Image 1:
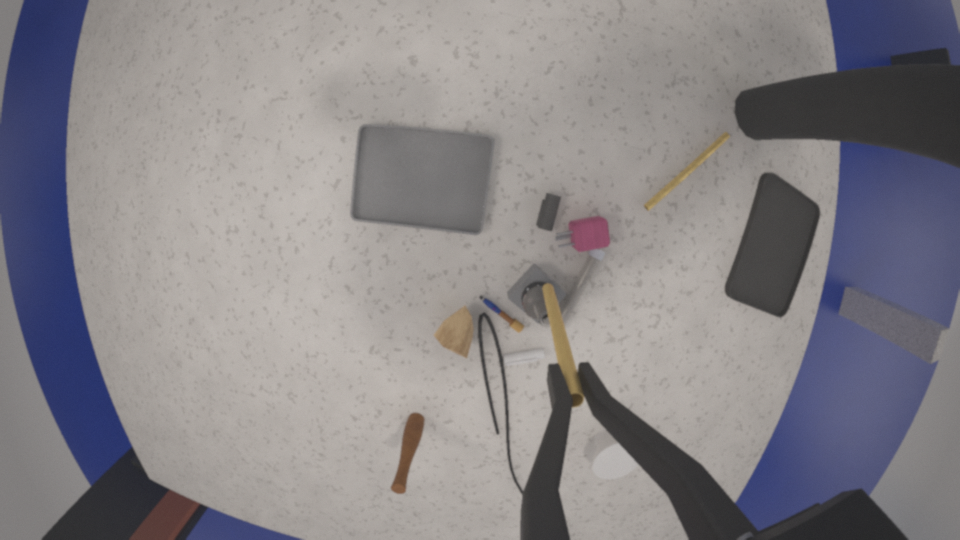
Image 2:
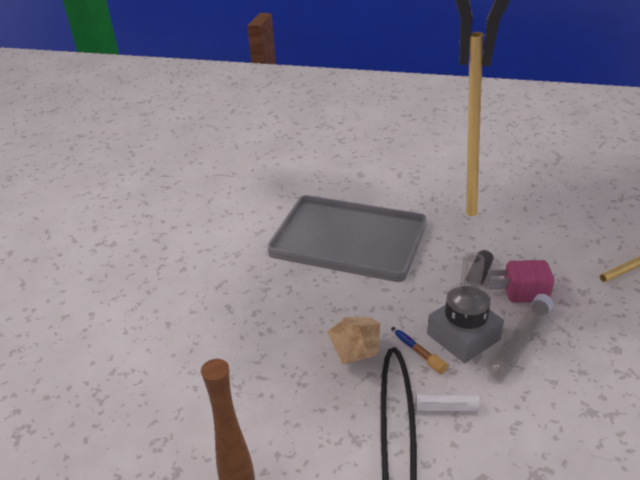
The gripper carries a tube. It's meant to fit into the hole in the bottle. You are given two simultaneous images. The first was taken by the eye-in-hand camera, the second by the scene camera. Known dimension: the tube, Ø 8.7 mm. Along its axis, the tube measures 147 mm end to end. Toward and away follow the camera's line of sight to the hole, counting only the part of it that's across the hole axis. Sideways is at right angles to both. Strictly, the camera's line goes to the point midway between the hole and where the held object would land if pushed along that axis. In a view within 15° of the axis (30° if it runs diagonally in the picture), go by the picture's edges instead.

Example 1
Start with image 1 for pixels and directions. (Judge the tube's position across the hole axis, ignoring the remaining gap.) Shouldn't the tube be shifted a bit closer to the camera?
No
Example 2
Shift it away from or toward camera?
Away
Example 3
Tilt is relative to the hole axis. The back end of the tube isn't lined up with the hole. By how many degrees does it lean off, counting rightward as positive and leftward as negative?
-5°
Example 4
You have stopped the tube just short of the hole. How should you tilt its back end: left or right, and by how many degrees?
Right, 5°
